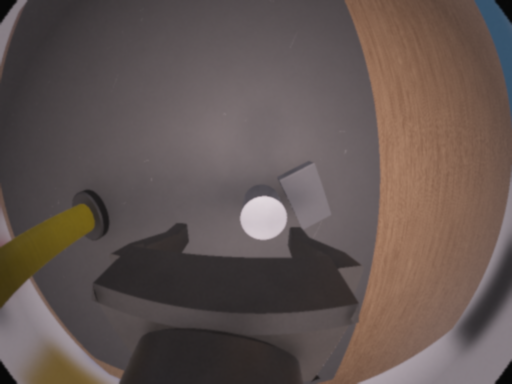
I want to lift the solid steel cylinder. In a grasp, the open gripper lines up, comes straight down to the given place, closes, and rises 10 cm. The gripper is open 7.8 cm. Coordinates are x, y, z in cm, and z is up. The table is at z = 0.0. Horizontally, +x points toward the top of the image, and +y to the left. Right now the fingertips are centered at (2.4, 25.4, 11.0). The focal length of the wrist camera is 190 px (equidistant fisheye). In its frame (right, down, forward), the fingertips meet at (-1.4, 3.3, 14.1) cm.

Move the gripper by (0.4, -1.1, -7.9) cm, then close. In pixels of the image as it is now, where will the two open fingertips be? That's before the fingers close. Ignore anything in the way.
(218, 200) and (286, 202)

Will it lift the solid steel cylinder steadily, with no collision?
Yes.

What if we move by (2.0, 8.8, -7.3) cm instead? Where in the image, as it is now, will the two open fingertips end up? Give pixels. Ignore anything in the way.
(140, 188) and (198, 190)

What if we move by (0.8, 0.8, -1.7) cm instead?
(184, 215) and (276, 219)

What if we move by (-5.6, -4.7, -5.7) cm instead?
(249, 256) and (315, 255)

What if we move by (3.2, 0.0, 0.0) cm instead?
(184, 193) and (291, 196)
